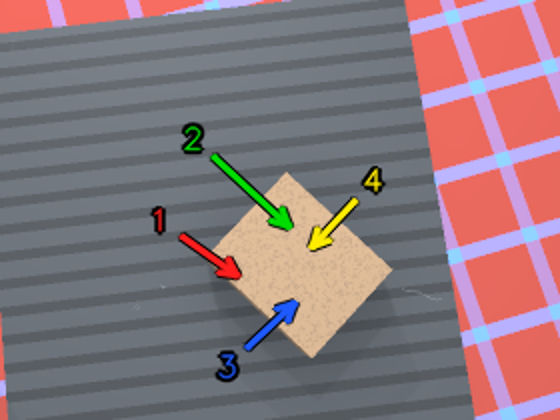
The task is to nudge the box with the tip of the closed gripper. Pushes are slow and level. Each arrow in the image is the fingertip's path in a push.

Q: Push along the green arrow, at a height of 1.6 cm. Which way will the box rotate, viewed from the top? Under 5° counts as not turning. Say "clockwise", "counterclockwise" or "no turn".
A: clockwise
